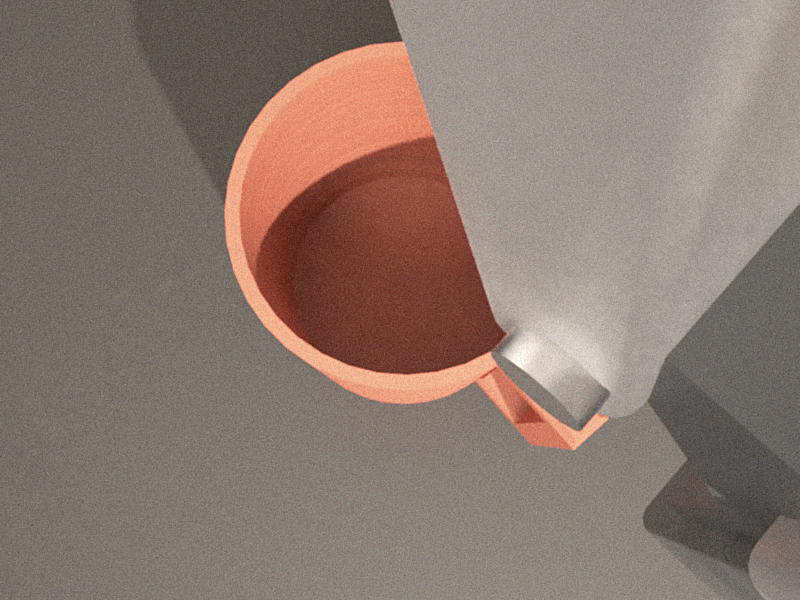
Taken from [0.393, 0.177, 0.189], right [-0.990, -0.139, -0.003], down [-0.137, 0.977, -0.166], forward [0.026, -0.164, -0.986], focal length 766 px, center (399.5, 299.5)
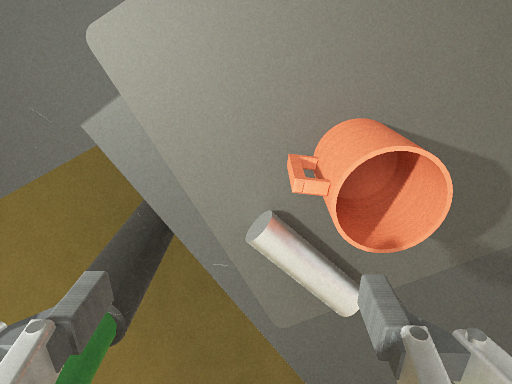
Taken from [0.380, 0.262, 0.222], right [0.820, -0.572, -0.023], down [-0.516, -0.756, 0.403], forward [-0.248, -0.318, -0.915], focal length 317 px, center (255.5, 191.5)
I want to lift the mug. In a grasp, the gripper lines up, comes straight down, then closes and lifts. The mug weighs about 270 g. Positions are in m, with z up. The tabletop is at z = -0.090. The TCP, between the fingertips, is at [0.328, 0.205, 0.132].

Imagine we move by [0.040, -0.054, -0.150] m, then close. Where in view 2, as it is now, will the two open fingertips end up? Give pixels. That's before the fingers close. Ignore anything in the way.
[275, 184] and [384, 184]

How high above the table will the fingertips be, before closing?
0.073 m

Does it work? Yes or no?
Yes
